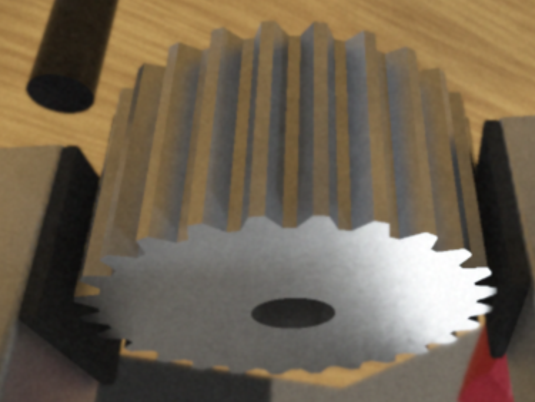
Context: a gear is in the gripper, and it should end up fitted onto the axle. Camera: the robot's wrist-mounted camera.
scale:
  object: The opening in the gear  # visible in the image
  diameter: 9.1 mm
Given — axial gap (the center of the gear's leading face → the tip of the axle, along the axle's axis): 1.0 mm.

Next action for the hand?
Shift the gear 28.0 mm to the left and 2.2 mm nearer to the camera. Then guide it straight on.
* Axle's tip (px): [60, 94]
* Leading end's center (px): [297, 143]
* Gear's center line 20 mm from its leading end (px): [293, 291]
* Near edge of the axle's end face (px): [58, 74]
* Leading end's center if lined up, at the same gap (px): [58, 101]
